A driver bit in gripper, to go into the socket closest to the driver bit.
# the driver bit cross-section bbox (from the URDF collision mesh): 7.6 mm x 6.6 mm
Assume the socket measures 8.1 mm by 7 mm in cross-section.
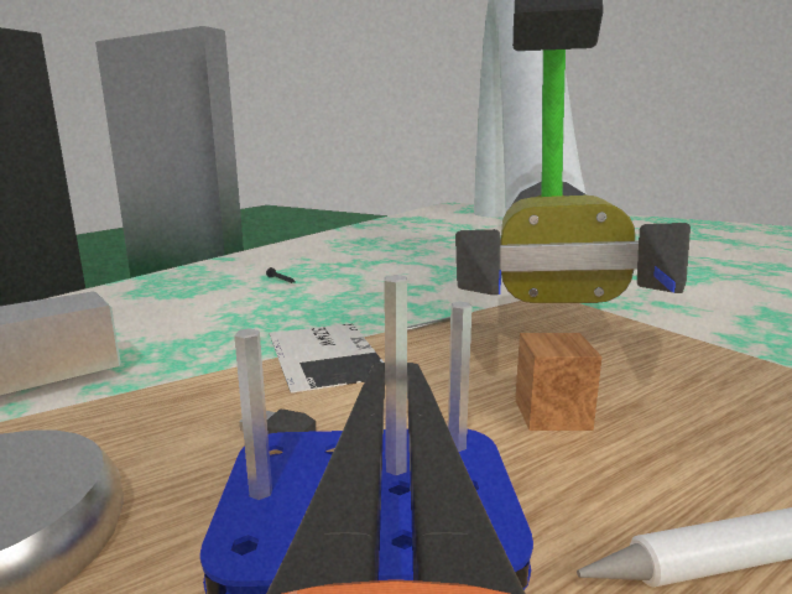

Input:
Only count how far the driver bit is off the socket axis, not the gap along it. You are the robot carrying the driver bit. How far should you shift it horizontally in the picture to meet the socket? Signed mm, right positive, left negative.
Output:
+1.1 mm
